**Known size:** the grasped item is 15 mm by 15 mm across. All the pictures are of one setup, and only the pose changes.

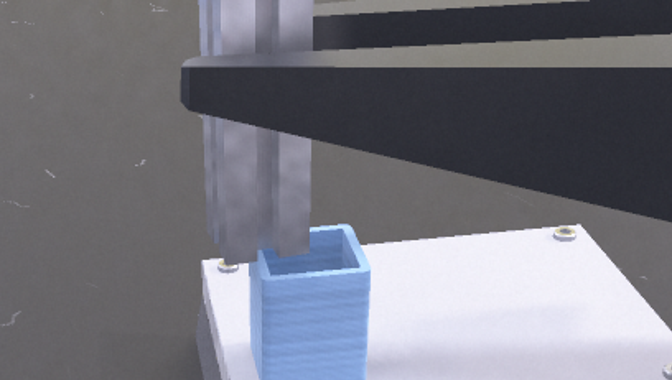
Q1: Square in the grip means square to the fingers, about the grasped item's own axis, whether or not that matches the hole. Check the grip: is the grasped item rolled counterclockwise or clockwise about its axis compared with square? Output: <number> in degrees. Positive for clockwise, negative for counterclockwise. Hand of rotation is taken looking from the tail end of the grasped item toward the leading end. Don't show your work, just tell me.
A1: -26
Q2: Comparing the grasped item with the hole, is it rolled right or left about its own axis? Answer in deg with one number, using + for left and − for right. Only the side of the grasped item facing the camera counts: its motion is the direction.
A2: -8
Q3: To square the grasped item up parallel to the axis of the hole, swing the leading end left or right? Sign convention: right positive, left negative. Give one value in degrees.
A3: 0
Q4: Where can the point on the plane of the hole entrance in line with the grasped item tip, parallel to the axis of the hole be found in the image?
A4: [256, 256]

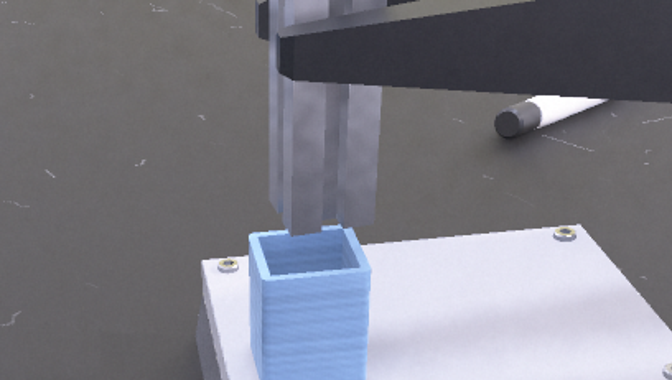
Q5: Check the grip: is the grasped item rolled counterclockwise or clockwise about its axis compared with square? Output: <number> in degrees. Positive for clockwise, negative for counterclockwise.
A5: -4
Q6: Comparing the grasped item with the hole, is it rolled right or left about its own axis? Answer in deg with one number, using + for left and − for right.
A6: -6
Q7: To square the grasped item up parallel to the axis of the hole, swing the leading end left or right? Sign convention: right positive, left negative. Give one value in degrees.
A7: 0
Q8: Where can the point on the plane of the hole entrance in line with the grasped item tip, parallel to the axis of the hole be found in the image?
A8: [319, 244]

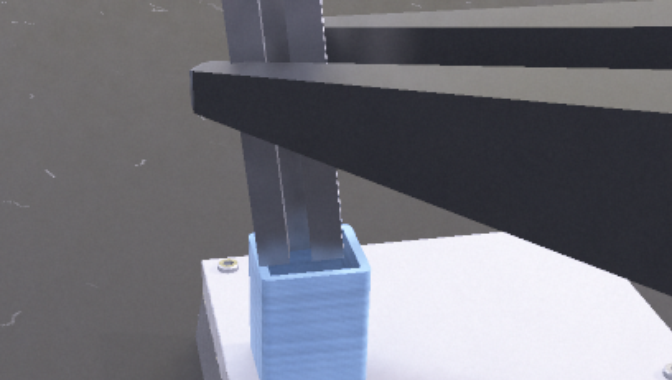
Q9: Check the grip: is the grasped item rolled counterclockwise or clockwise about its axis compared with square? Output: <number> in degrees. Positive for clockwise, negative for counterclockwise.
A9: -30
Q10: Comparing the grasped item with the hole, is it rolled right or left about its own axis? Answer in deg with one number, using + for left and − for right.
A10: 10
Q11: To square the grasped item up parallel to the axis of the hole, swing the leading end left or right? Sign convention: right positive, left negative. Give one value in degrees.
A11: -6
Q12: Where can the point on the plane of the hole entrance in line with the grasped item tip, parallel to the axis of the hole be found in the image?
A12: [300, 248]
